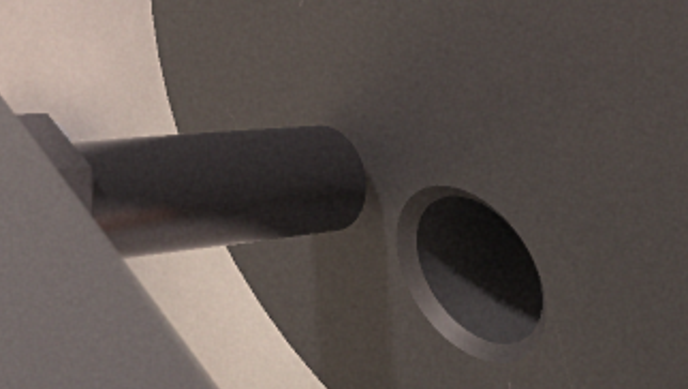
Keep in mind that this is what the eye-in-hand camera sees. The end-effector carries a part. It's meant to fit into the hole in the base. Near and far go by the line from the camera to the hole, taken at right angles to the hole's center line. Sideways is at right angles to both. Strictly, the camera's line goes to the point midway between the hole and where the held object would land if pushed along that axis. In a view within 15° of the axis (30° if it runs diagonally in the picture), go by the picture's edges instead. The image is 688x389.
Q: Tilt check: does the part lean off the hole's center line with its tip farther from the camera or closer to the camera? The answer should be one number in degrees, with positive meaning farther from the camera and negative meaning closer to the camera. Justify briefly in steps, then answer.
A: Tip at (324, 177)
30 mm back along its center line: (129, 196)
If it were straight, that would be at (121, 237)
The difference has a component of 17.2 px closer to the camera
At about 3.99 px/mm, that's 17.2 / 3.99 = 4.3 mm
Its back end leans asin(4.3 / 30) = 8° that way, so its tip points farther from the camera
Final answer: +8
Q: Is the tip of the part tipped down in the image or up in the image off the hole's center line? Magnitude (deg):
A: 7° down
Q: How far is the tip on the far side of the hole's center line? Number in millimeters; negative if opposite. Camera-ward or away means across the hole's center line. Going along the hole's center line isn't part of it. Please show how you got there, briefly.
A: Tip at (324, 177), hole at (464, 272)
Gap along the axis ≈ 3.1 mm
Pushed straight in, it lands at (343, 172)
Its miss has a component of 68.7 px farther from the camera
Scale that way ≈ 5.68 px/mm
Offset = 68.7 / 5.68 = 12.1 mm
Final answer: +12.1
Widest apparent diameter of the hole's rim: 165 px
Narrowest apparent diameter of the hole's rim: 103 px
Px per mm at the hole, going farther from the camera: 6.5
